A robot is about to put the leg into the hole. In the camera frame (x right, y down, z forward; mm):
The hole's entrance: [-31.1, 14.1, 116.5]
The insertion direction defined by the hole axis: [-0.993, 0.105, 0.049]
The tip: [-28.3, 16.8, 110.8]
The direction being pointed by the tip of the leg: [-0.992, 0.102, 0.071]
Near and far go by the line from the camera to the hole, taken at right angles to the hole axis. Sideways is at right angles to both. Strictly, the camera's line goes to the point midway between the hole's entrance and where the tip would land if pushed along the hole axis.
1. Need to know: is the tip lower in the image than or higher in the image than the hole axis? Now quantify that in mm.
3.5 mm lower

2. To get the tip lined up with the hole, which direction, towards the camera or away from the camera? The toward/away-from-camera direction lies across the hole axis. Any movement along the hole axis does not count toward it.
away

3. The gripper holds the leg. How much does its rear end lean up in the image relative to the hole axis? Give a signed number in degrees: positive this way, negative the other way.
0

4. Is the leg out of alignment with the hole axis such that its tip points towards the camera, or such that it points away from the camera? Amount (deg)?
1 deg away
